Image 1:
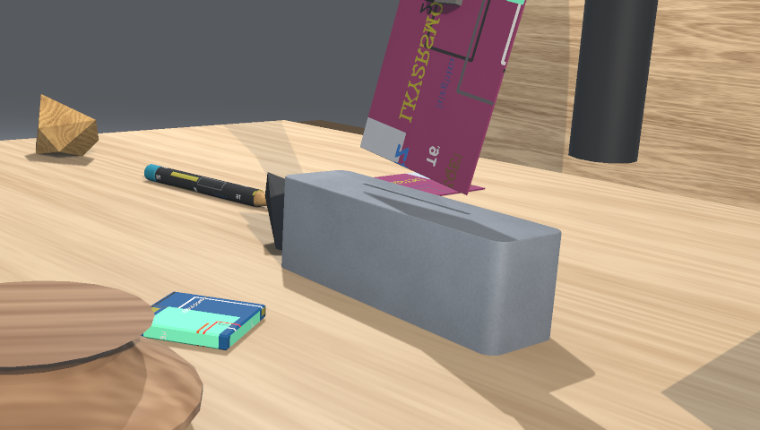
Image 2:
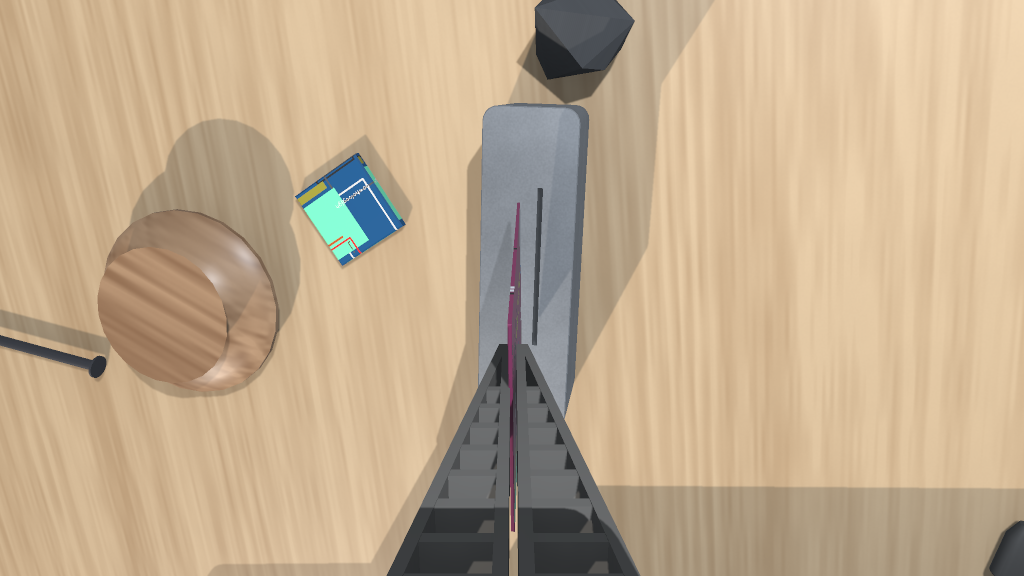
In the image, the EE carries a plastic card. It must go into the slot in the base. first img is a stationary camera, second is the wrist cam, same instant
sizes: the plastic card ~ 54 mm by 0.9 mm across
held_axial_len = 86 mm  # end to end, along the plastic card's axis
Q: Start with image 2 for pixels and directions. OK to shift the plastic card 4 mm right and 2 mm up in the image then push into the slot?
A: Not yet. Tilt the plastic card's back end 9 degrees left and 8 degrees up in the image, pivoting on its leading end. Then make that move, and guide it straight in.
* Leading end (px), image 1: x=410, y=169
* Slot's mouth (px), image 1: x=413, y=198
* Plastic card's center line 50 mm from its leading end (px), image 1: x=451, y=28
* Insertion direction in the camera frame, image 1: [-0.06, 0.97, 0.23]
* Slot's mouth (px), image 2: x=537, y=269
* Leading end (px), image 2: x=519, y=281
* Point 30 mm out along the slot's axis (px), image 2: x=522, y=292
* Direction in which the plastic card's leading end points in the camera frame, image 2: [0.03, -0.40, 0.91]
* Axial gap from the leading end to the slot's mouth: 11 mm
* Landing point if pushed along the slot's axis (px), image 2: x=524, y=273
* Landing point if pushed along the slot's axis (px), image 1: x=408, y=200
